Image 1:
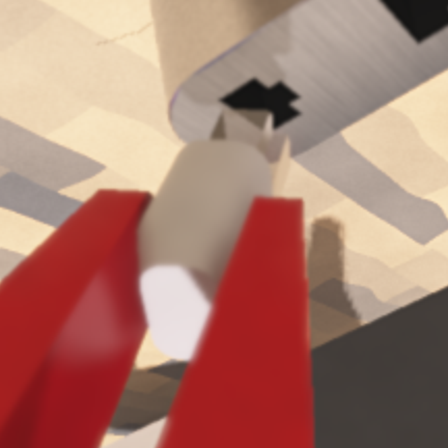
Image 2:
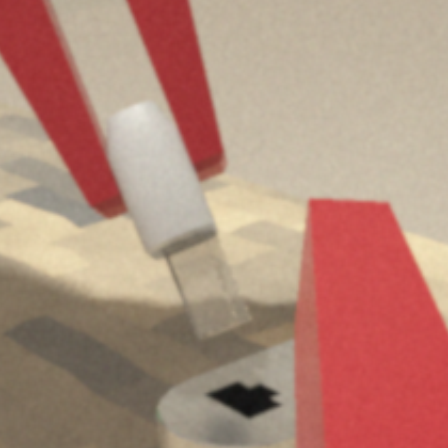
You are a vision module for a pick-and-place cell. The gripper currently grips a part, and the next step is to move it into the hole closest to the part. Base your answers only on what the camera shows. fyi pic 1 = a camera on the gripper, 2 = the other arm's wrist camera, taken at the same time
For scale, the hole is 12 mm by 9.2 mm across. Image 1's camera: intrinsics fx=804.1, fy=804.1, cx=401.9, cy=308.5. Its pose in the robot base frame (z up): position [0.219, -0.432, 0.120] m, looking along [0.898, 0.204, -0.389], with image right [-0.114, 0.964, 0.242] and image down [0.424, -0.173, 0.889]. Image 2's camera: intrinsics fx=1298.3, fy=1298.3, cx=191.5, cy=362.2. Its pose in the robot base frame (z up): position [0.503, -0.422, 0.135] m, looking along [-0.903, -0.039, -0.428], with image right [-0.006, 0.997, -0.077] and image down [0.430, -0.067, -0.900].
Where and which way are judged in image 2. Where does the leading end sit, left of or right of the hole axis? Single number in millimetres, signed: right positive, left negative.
-3.1
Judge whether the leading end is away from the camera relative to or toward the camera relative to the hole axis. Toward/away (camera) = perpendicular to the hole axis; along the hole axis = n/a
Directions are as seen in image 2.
away
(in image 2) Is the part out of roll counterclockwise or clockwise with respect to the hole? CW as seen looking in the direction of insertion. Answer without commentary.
clockwise
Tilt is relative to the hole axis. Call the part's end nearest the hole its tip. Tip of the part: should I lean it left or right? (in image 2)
Left.
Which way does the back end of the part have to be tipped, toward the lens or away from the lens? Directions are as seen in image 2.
Toward the lens
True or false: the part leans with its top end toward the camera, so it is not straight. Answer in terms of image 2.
False
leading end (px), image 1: (250,147)
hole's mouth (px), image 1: (261,107)
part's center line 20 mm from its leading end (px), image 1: (220,225)
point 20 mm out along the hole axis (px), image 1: (285,218)
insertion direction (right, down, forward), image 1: [-0.24, -0.89, 0.39]
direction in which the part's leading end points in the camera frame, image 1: [0.04, -0.63, 0.77]
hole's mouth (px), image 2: (243,399)
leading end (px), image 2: (219,331)
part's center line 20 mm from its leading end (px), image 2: (172,215)
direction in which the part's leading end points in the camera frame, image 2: [0.37, 0.93, -0.03]
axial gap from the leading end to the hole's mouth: 10.2 mm
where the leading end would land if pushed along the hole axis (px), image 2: (223,389)
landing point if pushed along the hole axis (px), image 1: (239,91)
